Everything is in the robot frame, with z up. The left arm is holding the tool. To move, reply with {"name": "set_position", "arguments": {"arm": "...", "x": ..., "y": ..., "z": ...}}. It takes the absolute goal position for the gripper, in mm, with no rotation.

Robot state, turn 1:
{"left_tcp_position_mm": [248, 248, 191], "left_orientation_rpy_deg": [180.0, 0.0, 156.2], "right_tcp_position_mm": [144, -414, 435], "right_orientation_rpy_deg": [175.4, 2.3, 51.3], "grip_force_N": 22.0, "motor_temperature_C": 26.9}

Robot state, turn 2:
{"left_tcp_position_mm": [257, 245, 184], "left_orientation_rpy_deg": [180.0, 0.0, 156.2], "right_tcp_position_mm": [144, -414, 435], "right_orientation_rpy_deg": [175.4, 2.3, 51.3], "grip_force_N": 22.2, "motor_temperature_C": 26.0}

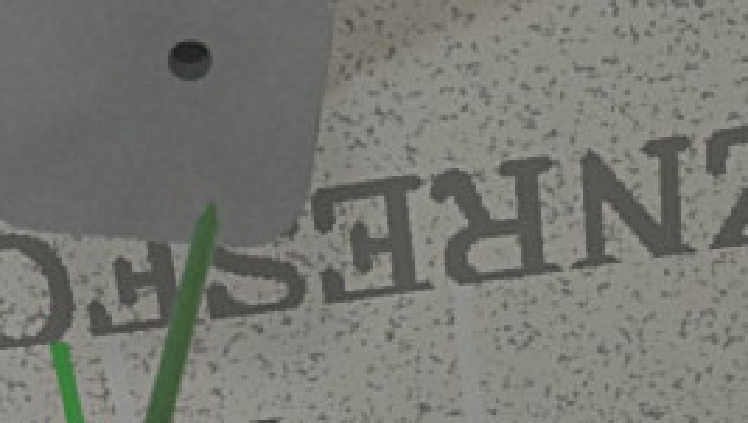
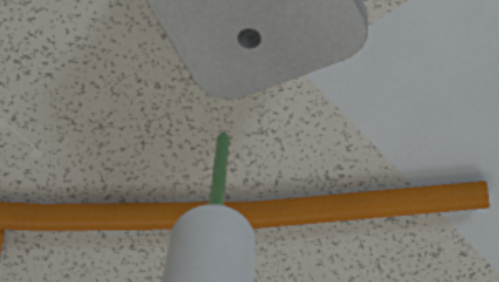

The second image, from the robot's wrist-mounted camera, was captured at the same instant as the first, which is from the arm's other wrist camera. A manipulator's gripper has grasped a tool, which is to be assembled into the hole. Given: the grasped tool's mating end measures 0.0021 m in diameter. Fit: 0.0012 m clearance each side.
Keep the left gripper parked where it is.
{"name": "set_position", "arguments": {"arm": "left", "x": 257, "y": 245, "z": 184}}

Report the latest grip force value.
22.2 N
